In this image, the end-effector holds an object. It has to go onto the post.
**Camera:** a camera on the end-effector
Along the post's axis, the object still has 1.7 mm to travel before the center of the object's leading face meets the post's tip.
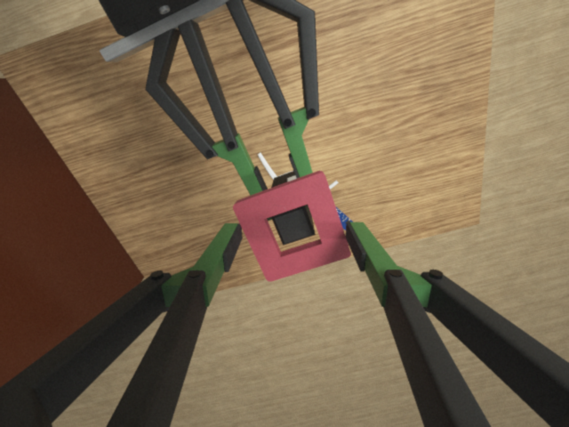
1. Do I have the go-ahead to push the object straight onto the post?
Yes. It's lined up and straight, so push it straight on.

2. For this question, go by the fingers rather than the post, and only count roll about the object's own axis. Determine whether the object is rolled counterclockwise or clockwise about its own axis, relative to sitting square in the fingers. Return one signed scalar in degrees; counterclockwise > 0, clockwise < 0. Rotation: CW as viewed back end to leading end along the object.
19.5
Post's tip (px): (293, 226)
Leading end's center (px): (293, 226)
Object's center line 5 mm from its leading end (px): (293, 230)
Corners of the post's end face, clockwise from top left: (274, 218), (302, 208), (311, 234), (284, 243)
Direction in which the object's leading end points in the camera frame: [0.03, -0.35, 0.94]
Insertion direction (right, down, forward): [0.03, -0.35, 0.94]
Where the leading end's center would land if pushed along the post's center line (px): (293, 225)
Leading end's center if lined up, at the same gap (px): (293, 227)
